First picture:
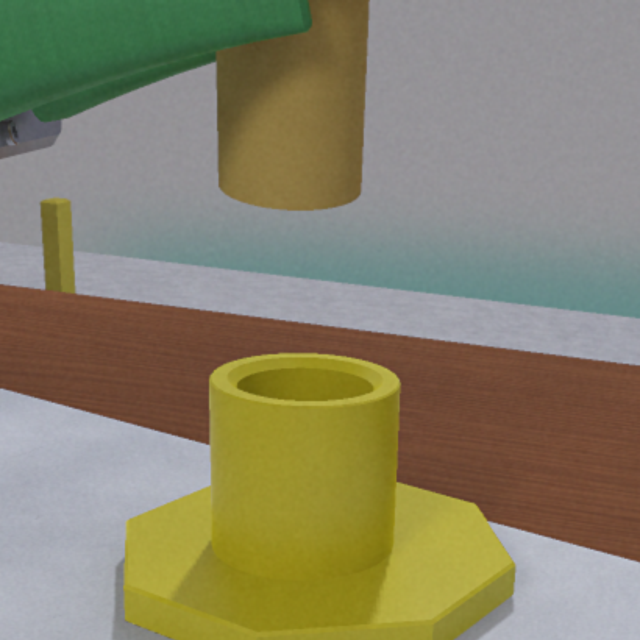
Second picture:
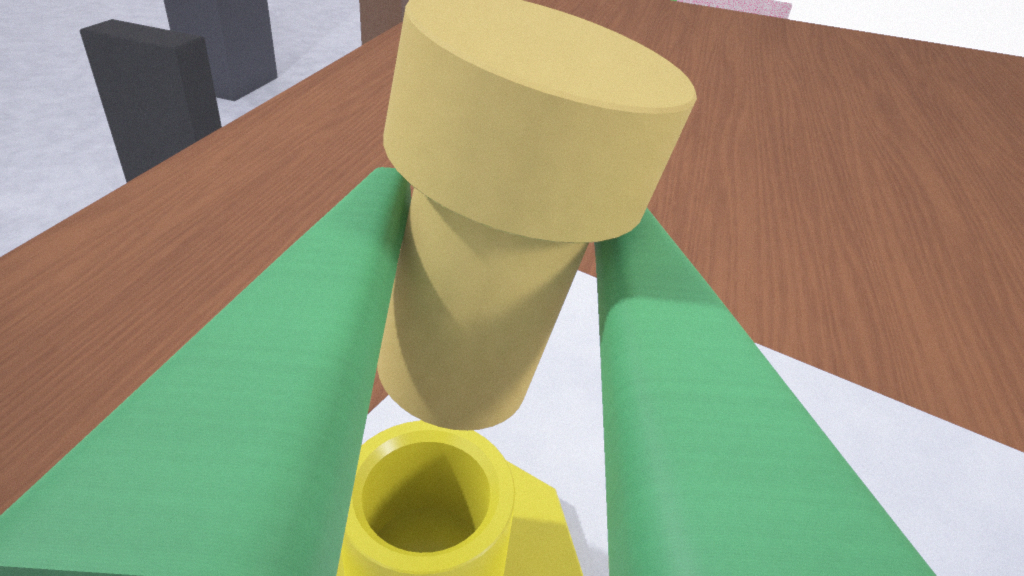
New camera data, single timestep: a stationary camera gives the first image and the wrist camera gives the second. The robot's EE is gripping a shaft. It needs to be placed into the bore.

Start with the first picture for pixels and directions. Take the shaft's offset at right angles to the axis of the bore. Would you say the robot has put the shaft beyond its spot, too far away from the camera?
No

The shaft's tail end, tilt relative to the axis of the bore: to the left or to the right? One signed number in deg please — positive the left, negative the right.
0

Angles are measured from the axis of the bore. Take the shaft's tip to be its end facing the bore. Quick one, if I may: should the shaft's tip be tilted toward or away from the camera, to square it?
Toward

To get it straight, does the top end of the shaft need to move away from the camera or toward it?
Away
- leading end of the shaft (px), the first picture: [290, 186]
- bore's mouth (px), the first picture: [306, 377]
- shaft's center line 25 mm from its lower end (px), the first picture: [292, 59]
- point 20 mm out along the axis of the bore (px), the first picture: [307, 286]
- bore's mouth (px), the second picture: [426, 487]
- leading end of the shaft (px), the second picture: [453, 370]
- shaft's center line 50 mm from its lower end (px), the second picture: [530, 123]
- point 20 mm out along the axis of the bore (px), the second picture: [427, 430]
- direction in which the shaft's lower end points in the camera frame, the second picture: [-0.27, 0.78, 0.57]
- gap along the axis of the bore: 41.3 mm
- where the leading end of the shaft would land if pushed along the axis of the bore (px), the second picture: [447, 500]
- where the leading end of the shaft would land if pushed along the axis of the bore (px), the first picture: [288, 383]
